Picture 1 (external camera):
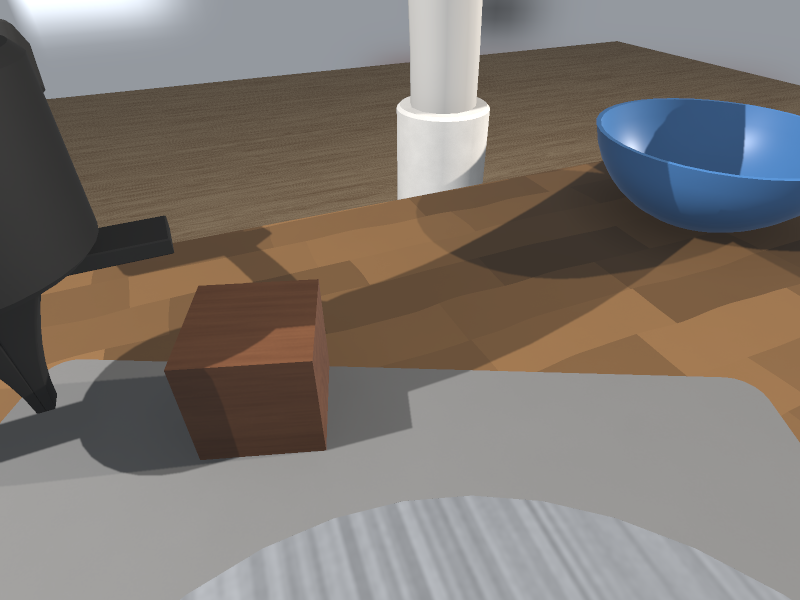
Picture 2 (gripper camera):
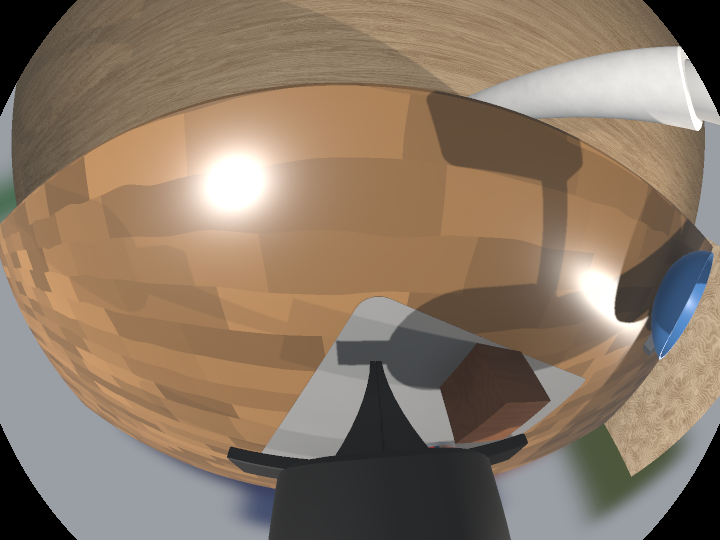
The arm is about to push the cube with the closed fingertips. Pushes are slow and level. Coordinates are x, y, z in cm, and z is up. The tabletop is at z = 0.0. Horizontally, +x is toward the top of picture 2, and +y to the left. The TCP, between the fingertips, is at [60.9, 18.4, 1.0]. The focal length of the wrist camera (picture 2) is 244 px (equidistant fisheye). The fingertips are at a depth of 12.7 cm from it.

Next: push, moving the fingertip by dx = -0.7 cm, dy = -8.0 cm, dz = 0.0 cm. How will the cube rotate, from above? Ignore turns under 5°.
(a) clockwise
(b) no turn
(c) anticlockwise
a

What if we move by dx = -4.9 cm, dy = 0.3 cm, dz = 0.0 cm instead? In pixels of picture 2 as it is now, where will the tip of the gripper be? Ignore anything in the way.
[367, 408]

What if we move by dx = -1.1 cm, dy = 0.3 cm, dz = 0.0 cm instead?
[368, 377]
